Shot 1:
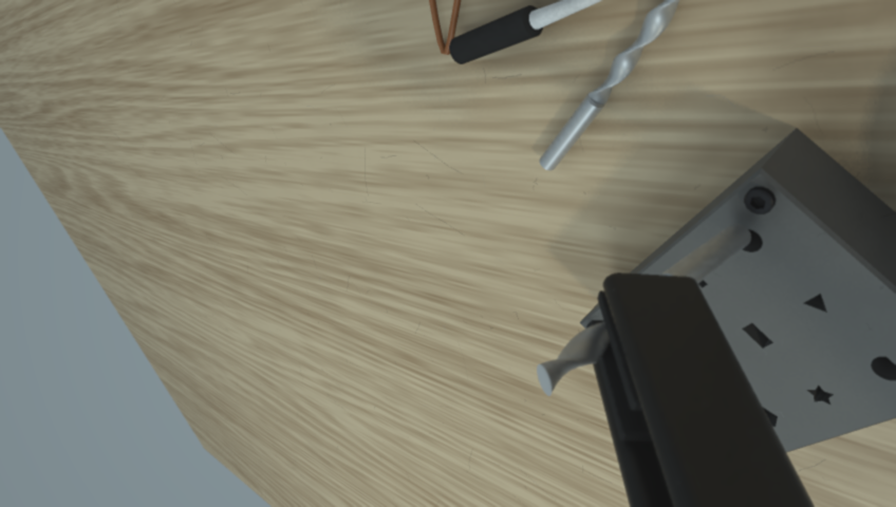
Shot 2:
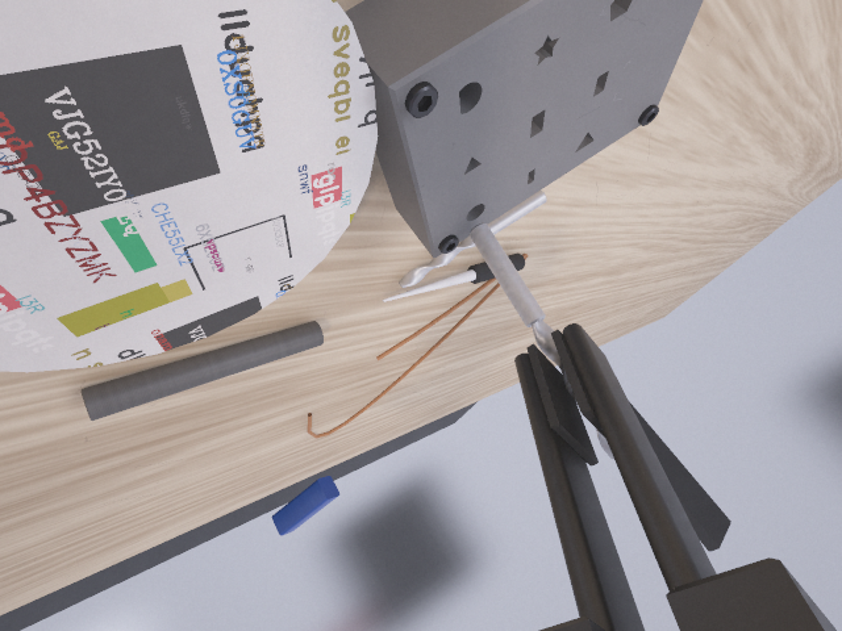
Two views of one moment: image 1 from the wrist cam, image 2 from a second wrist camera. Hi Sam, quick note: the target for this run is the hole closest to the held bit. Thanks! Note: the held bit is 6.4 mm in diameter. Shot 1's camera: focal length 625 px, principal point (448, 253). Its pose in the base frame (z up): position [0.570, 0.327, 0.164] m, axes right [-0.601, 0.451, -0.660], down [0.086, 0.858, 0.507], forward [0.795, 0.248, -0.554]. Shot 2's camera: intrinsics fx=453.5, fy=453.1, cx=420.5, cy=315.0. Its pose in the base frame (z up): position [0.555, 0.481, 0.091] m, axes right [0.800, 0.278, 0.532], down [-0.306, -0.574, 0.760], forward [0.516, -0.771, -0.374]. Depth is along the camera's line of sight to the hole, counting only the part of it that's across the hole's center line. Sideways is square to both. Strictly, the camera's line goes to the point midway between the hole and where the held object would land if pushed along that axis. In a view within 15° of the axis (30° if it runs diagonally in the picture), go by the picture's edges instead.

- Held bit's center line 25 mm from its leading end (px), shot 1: (688, 272)
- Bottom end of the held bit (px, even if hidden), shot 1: (739, 234)
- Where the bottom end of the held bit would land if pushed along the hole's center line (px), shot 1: (744, 228)
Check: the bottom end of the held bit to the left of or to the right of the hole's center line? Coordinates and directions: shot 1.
Left
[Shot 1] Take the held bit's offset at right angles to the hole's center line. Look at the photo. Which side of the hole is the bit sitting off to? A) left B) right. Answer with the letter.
A
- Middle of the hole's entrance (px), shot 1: (748, 240)
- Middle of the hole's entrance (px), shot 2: (475, 212)
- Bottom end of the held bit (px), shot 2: (477, 228)
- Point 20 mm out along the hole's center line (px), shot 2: (515, 259)
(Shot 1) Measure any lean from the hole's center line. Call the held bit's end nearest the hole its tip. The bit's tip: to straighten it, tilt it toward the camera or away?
Toward, by 6°.
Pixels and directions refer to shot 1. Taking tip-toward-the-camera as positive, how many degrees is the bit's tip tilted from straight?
-6 degrees
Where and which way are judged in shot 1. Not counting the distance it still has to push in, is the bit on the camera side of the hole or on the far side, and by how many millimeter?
On the camera side, 2 mm.
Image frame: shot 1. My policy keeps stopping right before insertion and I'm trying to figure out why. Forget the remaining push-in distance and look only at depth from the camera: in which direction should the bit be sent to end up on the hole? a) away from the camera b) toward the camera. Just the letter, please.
a
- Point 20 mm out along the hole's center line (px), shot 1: (714, 283)
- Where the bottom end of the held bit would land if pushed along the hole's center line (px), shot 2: (471, 221)
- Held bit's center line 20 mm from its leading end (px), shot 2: (511, 282)
